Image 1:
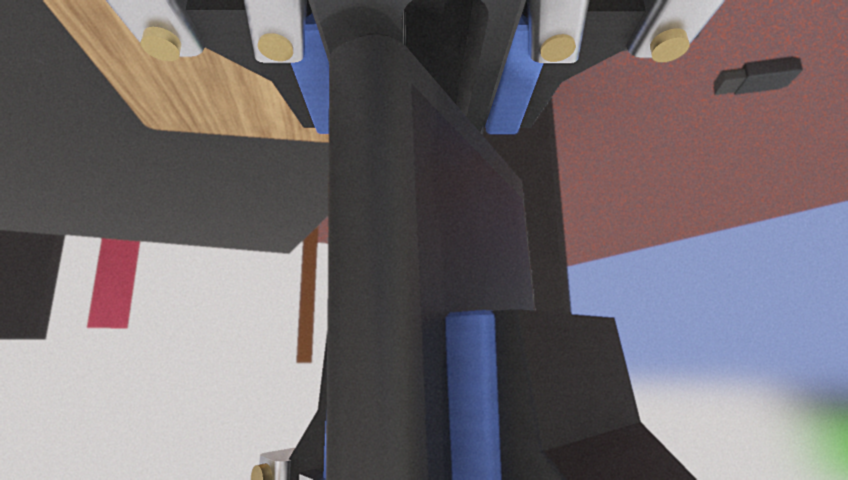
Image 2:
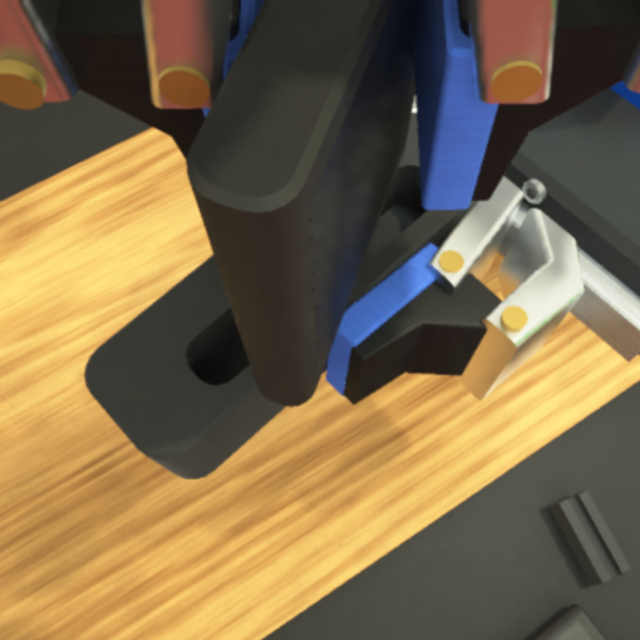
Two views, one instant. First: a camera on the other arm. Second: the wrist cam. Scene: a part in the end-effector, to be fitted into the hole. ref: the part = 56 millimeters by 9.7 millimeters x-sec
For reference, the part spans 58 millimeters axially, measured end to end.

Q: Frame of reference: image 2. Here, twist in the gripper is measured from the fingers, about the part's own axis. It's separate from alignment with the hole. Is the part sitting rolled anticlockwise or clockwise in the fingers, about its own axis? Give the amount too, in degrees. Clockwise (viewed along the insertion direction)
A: Clockwise, 19 degrees
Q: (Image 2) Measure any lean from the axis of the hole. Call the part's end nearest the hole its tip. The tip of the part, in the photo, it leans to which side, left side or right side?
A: left
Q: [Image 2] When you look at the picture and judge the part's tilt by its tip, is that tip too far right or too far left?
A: The tip is too far left.
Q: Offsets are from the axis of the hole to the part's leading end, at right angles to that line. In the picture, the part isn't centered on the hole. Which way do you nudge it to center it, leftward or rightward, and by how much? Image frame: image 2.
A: Leftward, 3.4 mm
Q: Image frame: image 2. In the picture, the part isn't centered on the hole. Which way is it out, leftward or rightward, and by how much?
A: Rightward, 3.4 mm
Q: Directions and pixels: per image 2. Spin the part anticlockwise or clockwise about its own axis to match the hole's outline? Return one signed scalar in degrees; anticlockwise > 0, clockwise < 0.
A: -28
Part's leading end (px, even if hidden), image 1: (452, 135)
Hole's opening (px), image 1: (436, 115)
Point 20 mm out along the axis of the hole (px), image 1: (438, 228)
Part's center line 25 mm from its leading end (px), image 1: (462, 287)
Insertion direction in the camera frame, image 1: [-0.01, -0.98, 0.21]
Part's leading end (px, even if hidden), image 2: (336, 255)
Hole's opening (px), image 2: (318, 268)
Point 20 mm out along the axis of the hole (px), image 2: (309, 207)
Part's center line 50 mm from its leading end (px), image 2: (343, 17)
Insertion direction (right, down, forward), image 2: [0.03, 0.33, 0.94]
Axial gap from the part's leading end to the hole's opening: 5.0 mm
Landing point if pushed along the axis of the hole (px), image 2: (337, 268)
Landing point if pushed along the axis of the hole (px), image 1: (451, 107)
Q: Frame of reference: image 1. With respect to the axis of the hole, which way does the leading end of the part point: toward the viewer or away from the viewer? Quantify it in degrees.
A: Away, 2 degrees
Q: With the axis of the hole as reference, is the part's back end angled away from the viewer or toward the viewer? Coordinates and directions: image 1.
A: Toward
